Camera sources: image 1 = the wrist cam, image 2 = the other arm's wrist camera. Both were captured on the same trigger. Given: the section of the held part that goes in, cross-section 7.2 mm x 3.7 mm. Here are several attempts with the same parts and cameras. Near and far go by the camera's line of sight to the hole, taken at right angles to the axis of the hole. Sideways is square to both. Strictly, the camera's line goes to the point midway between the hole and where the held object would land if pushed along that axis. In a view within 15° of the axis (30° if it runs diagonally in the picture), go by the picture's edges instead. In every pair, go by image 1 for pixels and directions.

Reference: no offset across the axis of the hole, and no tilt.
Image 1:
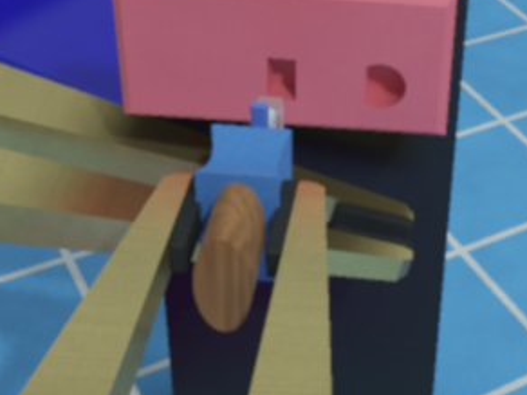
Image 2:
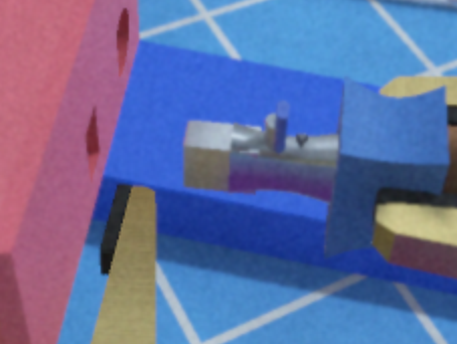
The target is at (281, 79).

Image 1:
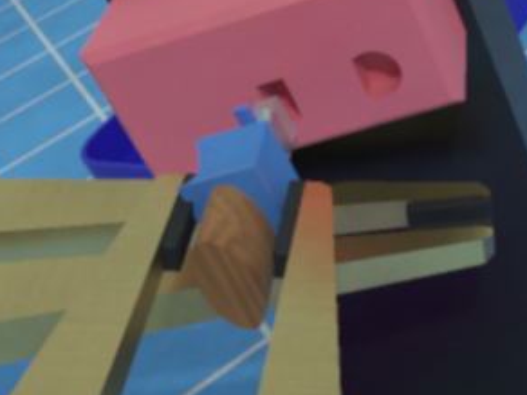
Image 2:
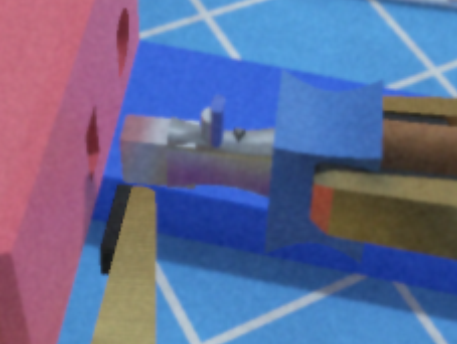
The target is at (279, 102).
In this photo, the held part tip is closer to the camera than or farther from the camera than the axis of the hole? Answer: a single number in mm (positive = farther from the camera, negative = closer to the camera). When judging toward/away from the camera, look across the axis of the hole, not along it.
0
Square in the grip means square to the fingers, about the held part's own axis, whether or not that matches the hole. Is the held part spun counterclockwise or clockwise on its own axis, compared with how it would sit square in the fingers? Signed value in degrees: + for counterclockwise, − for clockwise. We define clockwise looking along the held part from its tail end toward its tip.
24
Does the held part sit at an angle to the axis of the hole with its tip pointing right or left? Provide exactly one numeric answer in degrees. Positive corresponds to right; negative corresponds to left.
0
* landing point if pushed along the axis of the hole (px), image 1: (279, 103)

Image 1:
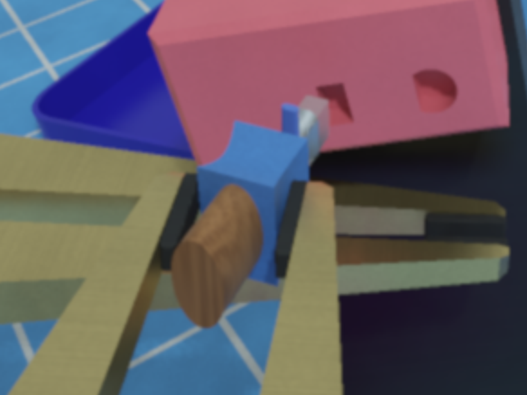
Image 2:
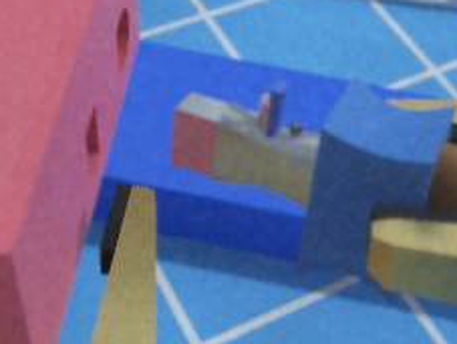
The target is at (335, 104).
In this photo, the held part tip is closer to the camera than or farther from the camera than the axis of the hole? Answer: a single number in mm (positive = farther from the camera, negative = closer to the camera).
-4
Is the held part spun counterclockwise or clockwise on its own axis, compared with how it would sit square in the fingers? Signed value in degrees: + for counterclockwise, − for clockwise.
0
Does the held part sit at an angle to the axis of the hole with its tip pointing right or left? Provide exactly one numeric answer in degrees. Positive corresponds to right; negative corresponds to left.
16
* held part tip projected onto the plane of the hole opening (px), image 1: (325, 81)

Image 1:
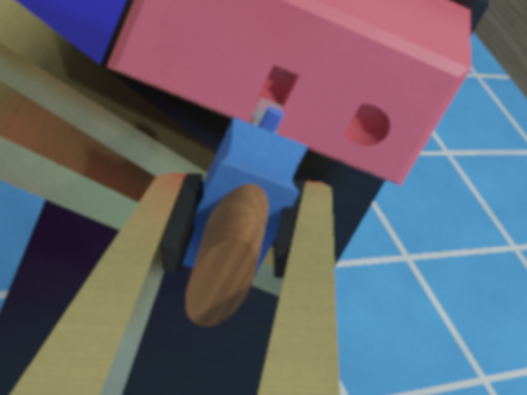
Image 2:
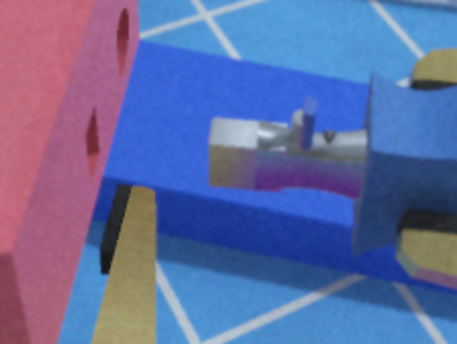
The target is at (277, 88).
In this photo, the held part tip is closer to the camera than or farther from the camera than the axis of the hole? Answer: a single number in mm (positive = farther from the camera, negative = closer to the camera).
-2
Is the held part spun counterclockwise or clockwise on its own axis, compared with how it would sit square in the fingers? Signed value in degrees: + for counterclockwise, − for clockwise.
-22
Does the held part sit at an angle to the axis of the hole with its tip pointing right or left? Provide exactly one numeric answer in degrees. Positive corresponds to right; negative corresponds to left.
-1
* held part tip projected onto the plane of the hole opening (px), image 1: (275, 75)

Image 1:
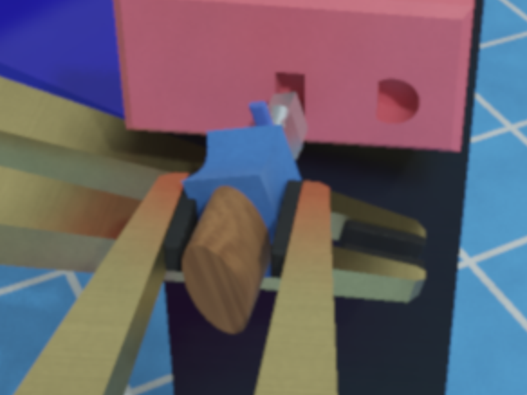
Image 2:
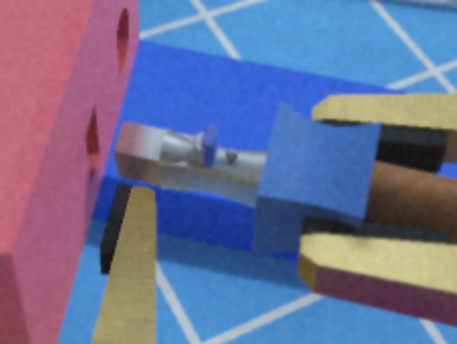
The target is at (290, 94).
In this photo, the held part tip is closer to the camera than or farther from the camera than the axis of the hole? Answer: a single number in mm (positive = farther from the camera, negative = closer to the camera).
1
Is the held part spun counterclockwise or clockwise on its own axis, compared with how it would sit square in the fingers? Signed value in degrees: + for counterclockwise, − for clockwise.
16
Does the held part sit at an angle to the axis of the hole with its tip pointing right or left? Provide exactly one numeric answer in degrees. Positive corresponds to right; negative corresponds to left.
5
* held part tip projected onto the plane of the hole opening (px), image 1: (293, 100)

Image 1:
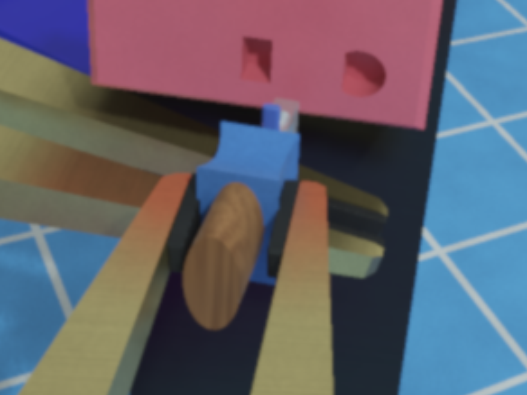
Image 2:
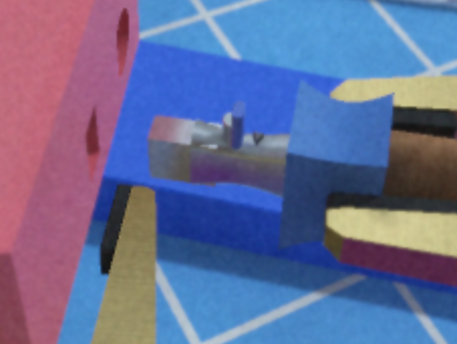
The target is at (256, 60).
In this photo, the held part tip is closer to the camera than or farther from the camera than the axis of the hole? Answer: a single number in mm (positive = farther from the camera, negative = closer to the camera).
5
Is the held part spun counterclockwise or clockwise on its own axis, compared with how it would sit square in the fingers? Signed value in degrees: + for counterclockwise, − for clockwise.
-3
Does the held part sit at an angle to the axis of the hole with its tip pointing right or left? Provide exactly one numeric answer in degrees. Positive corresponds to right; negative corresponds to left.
4
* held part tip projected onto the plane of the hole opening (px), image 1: (292, 98)
